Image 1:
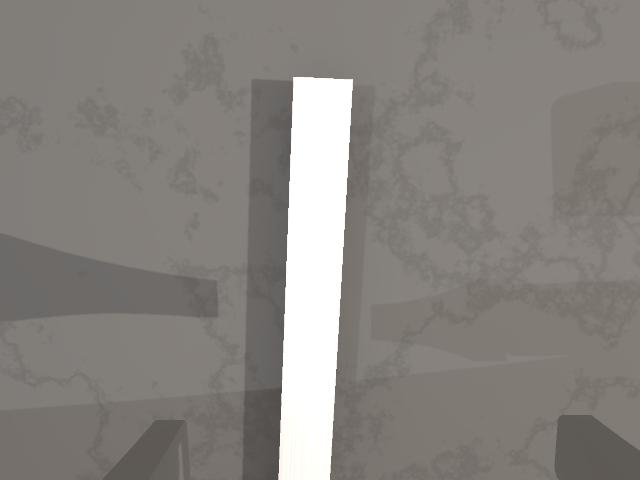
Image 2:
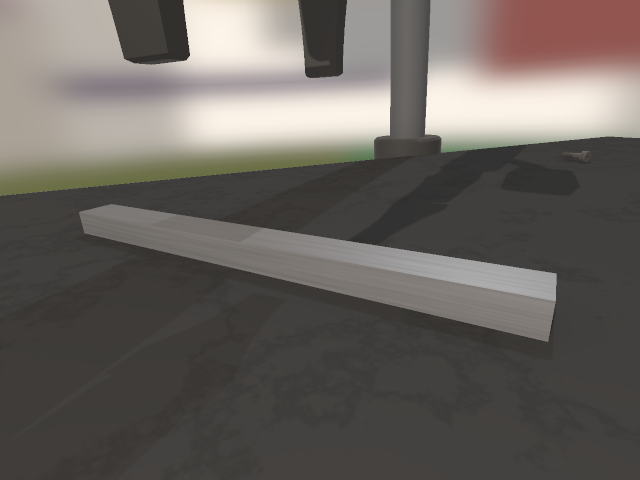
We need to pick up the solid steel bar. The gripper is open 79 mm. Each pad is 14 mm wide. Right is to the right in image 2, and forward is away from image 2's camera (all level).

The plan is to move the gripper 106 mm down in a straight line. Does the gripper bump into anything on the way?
Yes
